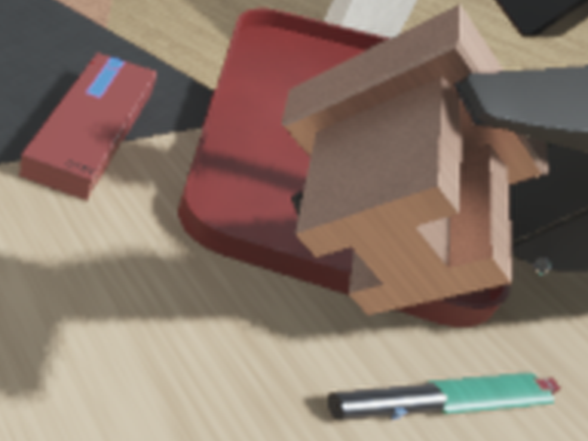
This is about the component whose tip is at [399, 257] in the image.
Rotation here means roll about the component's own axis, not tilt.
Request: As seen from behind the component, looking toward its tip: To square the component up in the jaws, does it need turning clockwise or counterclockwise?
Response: clockwise

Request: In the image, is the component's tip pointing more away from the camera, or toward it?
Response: toward

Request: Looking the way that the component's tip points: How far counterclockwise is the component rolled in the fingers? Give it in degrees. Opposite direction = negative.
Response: 15
